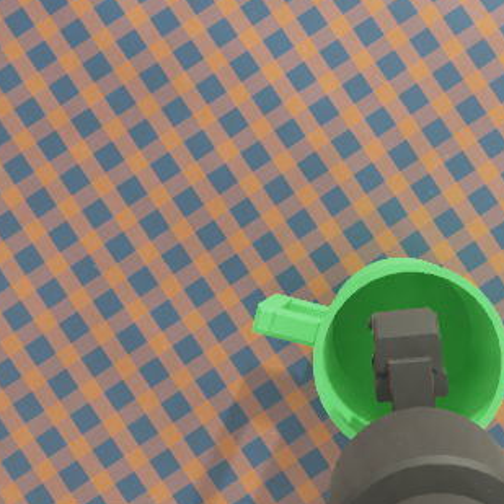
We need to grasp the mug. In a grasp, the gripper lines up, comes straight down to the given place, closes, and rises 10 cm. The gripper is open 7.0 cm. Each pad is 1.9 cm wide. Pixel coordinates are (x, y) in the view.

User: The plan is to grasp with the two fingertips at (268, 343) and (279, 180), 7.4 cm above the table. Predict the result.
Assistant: It's held firmly, and lifts cleanly.
